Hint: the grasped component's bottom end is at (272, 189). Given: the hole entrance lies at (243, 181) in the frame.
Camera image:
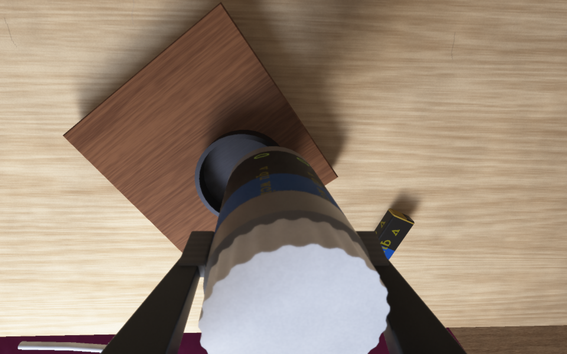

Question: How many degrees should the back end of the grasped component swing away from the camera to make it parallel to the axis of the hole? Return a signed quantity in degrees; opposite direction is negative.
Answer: +0.8
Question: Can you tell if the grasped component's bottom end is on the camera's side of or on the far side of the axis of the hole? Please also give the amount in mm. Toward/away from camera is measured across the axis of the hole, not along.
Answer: Camera's side, 4.2 mm
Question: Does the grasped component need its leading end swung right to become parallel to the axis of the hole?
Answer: Yes
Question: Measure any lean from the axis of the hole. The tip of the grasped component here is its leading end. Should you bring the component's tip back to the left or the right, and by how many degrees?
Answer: The right, 3.7°
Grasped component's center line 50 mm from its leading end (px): (281, 237)
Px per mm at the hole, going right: 1.6
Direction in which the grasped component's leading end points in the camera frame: [-0.11, -0.34, 0.93]
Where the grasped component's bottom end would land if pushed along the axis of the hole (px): (272, 179)
